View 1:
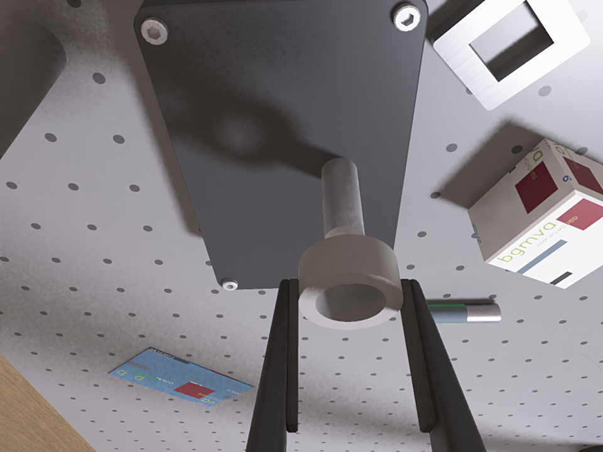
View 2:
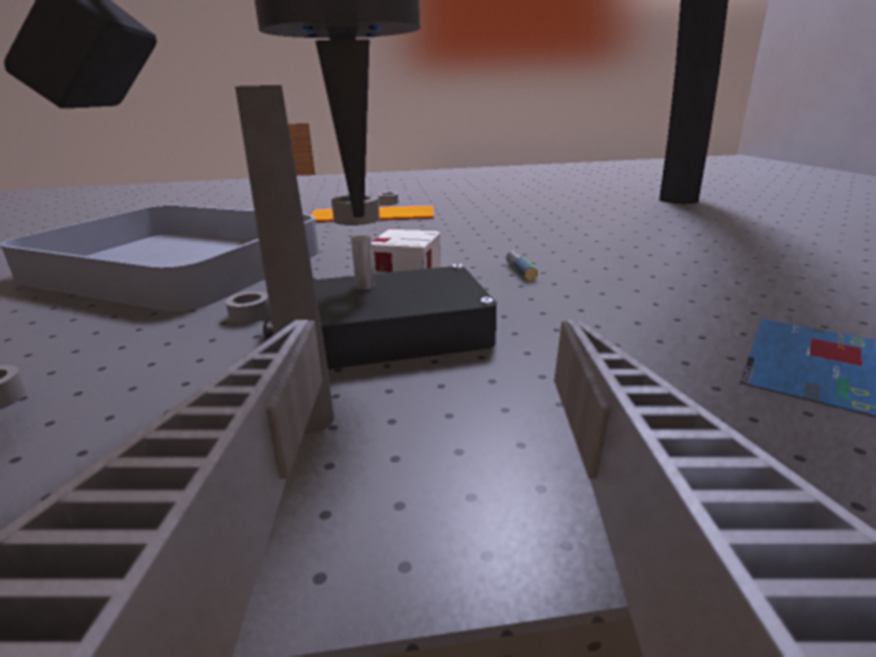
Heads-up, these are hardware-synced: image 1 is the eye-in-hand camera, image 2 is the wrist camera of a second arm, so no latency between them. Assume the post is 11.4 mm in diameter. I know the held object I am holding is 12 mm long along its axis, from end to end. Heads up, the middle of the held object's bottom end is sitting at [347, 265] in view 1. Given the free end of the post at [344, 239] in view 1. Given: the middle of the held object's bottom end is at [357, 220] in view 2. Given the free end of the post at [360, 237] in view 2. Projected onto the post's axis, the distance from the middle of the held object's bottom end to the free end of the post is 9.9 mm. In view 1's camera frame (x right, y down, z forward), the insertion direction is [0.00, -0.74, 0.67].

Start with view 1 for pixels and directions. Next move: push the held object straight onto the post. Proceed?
Yes. It's lined up and straight, so guide it straight on.
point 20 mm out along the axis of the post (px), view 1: [349, 300]
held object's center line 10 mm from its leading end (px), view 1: [350, 297]
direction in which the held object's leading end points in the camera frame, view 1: [0.00, -0.74, 0.67]
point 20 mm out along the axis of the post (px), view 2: [357, 201]
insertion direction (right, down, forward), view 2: [0.03, 0.91, 0.42]
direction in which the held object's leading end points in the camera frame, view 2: [0.03, 0.91, 0.42]
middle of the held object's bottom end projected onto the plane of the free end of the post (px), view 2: [358, 237]
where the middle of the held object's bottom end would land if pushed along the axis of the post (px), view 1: [345, 236]
